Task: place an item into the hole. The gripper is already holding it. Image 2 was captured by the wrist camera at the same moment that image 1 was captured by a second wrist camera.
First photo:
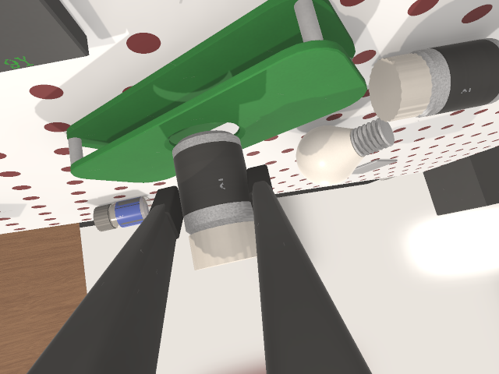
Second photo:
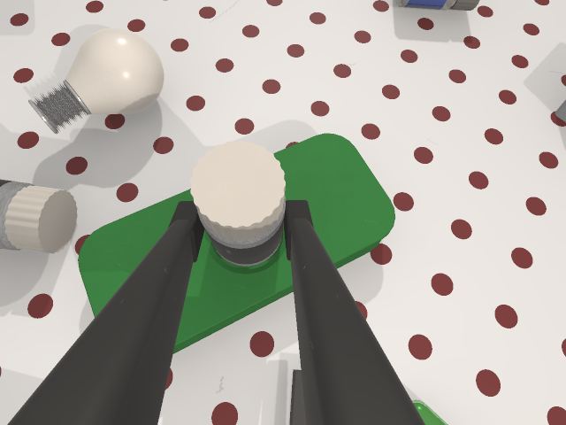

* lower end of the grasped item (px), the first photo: [205, 142]
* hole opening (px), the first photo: [205, 139]
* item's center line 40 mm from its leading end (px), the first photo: [226, 245]
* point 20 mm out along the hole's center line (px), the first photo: [215, 188]
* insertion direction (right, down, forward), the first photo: [-0.21, -0.96, 0.20]
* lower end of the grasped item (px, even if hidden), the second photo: [247, 232]
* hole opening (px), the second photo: [247, 232]
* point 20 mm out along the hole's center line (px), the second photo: [244, 213]
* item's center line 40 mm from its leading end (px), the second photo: [239, 191]
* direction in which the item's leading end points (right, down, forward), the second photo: [-0.04, 0.35, 0.94]
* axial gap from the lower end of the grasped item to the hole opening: 1 mm
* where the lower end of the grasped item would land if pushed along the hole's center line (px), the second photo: [247, 233]
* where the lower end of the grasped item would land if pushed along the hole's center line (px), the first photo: [205, 139]

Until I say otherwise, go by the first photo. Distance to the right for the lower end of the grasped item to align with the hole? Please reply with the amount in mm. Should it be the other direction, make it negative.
0

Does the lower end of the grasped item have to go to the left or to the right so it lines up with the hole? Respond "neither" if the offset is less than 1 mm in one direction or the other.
neither

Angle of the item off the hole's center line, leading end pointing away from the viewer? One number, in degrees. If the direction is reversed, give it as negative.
2

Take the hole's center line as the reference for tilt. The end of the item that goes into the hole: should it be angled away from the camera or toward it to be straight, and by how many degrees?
Toward the camera, 2°
